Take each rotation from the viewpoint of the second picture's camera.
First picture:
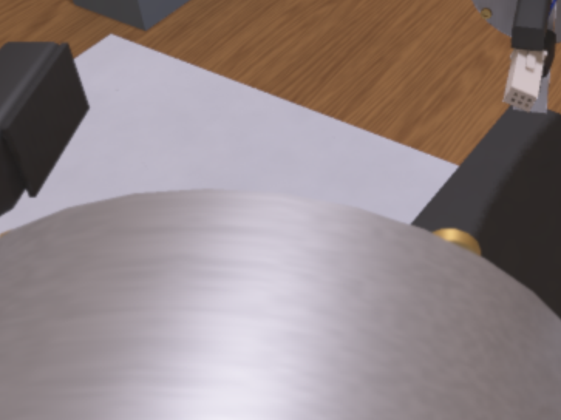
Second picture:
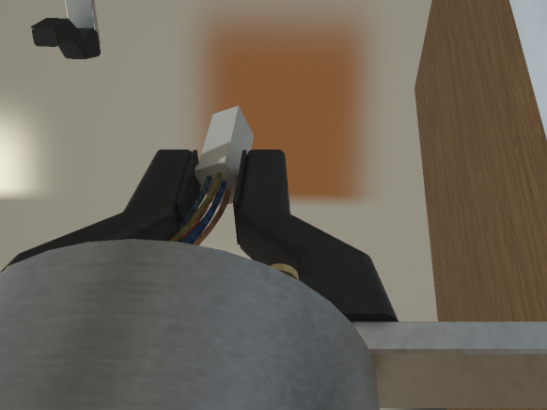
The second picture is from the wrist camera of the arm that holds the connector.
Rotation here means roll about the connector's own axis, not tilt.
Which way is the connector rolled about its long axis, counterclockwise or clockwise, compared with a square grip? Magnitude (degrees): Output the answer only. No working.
counterclockwise, 20.3°
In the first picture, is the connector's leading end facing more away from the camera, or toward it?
toward
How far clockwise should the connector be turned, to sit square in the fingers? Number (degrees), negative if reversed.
20.3
